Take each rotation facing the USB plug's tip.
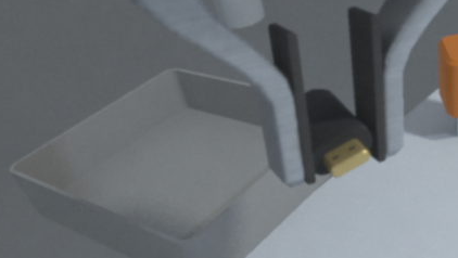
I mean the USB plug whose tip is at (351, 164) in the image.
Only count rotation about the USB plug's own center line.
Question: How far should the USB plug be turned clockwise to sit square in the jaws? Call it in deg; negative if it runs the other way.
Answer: 18

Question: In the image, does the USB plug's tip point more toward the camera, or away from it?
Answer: Toward
